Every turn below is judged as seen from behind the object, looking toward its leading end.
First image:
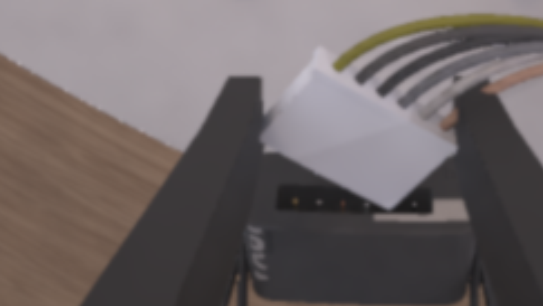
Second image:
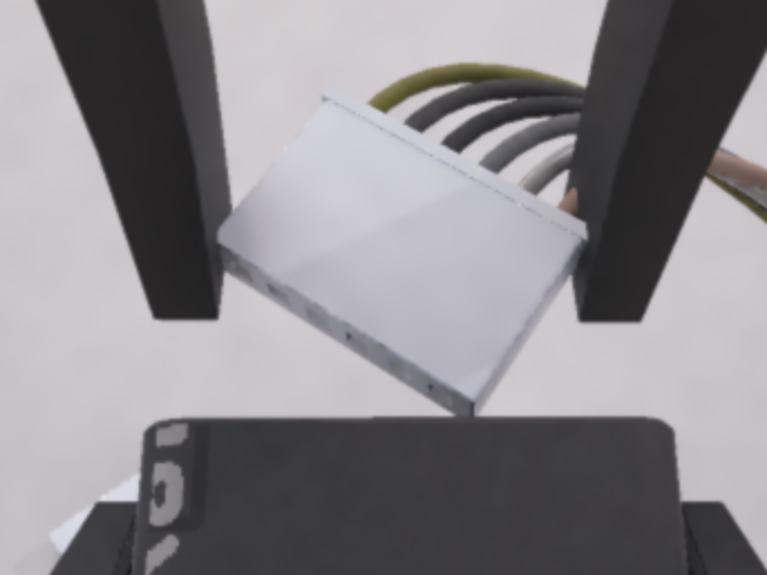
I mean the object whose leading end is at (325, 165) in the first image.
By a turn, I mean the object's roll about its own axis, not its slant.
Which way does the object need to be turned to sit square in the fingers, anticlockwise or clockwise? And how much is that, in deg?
anticlockwise, 5°
